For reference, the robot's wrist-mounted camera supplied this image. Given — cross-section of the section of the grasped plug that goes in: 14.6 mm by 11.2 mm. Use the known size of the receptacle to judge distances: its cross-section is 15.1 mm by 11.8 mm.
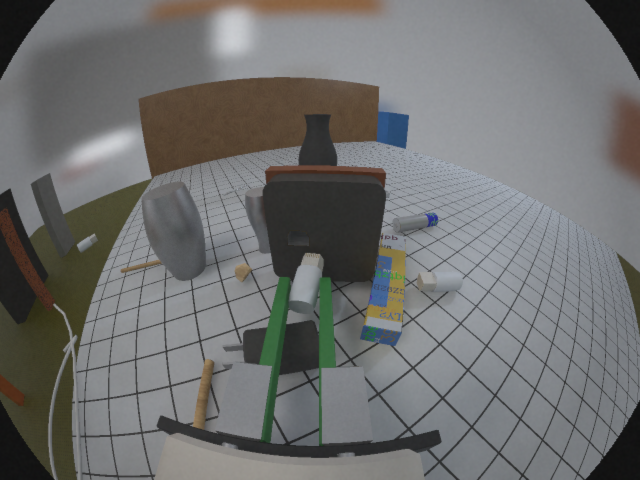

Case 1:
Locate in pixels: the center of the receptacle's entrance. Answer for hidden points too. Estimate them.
[298, 238]
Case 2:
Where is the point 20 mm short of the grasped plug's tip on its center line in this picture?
[307, 280]
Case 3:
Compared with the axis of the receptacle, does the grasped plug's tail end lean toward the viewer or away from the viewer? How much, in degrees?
Away, 9 degrees
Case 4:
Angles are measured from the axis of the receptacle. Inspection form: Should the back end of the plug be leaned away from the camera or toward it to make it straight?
The back end should be leaned 9° toward the camera.
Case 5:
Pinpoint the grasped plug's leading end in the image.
[313, 258]
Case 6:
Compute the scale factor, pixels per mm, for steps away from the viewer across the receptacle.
1.2
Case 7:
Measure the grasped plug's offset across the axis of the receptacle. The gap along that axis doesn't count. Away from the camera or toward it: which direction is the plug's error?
Away from the camera.
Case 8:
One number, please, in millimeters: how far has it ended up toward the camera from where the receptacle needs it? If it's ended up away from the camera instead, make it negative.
-12.3 mm
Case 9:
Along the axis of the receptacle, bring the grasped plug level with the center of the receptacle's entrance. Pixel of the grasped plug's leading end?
[313, 256]
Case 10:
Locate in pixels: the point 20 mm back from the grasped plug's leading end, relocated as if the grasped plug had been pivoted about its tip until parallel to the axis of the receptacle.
[310, 277]
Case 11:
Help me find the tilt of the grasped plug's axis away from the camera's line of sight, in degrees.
48 degrees
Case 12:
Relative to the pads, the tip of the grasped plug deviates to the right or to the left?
Right
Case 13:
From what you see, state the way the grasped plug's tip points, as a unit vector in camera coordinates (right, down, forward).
[0.16, -0.65, 0.74]
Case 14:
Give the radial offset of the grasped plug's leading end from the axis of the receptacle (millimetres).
18.3 mm
